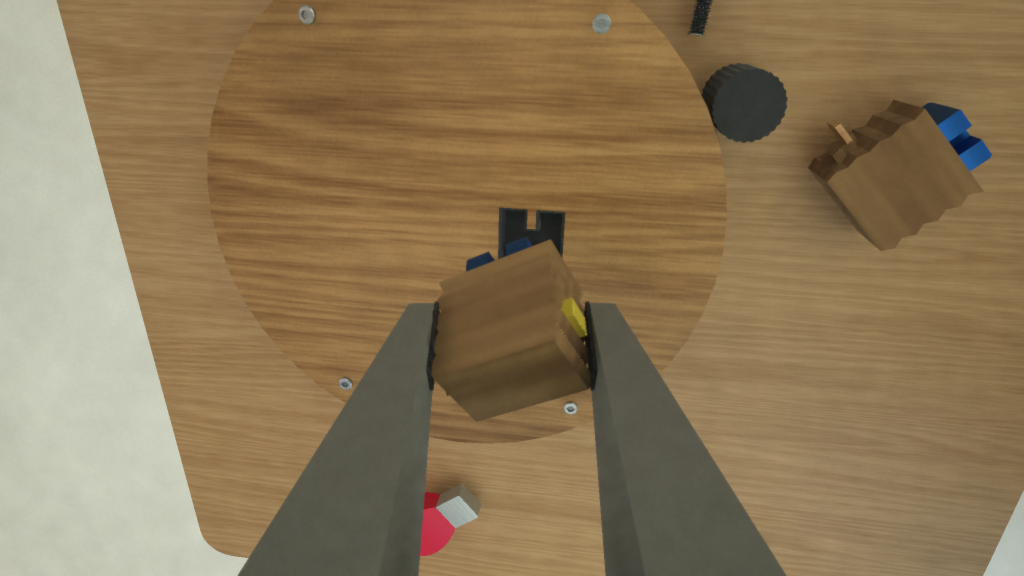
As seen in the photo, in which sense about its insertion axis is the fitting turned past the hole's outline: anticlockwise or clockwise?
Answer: anticlockwise

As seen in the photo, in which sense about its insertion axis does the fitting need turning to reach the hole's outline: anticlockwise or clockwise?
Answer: clockwise

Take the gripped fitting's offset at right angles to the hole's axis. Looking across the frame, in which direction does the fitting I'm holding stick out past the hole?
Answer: To the left.

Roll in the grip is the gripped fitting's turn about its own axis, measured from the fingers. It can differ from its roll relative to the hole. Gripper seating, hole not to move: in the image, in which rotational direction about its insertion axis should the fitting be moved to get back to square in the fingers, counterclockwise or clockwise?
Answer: Clockwise

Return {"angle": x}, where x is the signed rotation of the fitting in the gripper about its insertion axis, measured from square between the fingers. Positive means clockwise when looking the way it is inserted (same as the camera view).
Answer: {"angle": -27}

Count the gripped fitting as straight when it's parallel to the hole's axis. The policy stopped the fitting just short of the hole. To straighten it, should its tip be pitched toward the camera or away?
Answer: Its tip should be pitched away from the camera.

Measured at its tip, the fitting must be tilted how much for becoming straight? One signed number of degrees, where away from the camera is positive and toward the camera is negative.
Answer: +17°

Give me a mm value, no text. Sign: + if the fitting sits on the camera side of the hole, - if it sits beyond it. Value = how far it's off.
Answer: 1

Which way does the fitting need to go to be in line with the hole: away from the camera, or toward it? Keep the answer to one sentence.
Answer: It needs to go away from the camera.

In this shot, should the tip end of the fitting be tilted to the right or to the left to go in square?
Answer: It should be tilted to the right.
